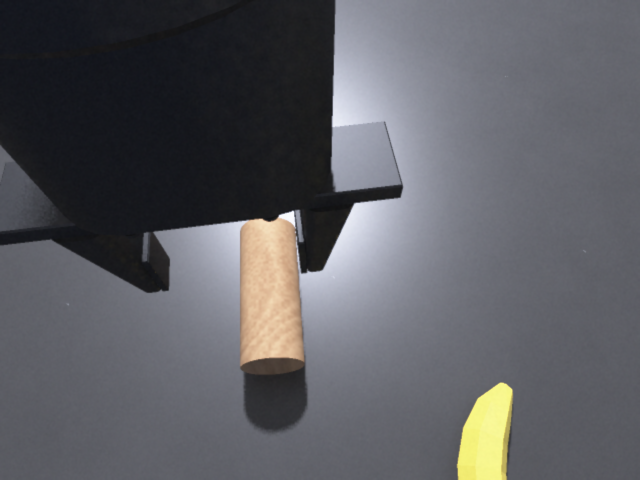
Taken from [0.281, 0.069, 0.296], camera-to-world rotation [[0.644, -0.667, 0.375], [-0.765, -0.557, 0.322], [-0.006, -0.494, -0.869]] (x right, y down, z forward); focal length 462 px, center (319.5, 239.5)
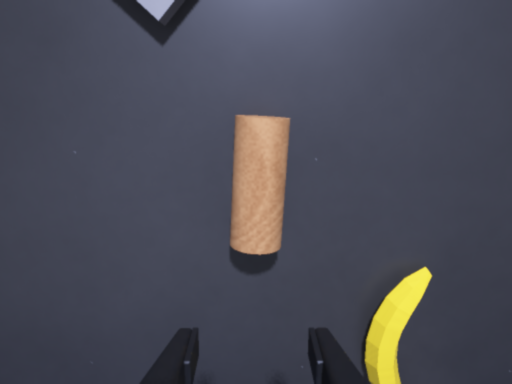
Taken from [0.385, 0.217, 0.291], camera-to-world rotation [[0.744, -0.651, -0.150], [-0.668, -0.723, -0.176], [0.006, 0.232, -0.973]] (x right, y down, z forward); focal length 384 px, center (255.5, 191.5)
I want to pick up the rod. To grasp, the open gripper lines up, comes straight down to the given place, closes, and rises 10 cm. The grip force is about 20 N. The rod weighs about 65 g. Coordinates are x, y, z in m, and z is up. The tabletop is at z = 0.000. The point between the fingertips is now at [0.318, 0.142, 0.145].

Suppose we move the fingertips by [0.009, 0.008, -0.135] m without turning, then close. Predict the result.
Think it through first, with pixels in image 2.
Open fingertips: [224, 219] and [285, 219]
Their height above the table: 0.010 m
Way in: clear.
The fingers overlap it by 0.029 m from their tips.
Width at the pads: 0.038 m
Once gripped, the pads press on it head-on.
Weight: about 65 g
Center of mass: [258, 183], 0.030 m horizontally from the middle of where it's gripped
The pads can hold that.
Answer: It's held firmly, and lifts cleanly.
